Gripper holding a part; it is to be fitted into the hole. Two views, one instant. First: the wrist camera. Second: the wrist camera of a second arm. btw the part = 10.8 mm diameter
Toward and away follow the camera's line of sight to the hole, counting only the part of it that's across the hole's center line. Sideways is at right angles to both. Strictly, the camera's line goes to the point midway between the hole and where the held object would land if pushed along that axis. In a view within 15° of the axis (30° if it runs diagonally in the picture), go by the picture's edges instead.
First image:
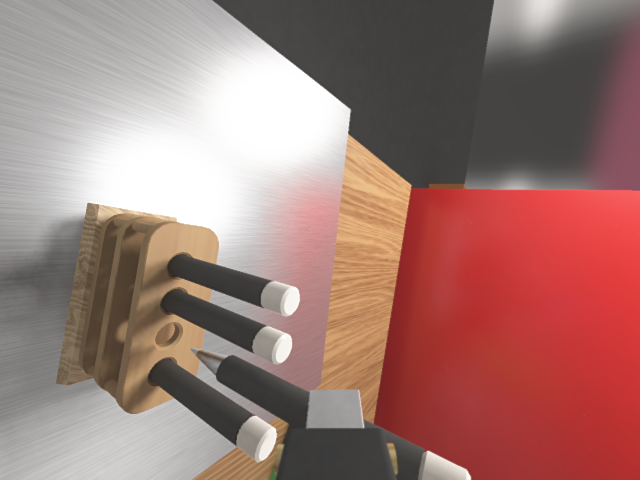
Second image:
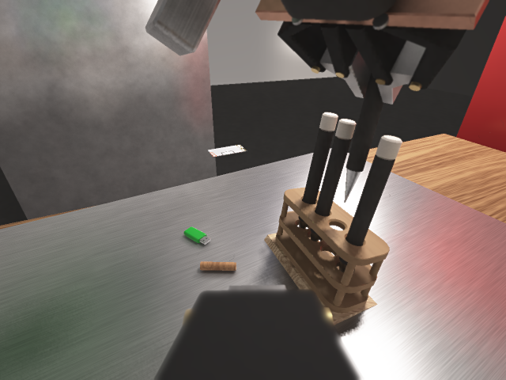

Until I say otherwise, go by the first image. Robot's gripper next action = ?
It's lined up and straight, so push it straight in.
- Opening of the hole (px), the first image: [169, 336]
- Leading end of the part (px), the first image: [191, 349]
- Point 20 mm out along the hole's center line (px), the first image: [193, 350]
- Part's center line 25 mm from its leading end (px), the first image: [227, 368]
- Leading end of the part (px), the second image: [344, 202]
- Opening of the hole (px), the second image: [337, 224]
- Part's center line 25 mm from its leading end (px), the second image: [354, 168]
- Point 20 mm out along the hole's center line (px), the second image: [345, 200]
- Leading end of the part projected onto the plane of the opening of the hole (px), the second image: [337, 224]
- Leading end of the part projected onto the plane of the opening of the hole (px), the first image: [169, 336]
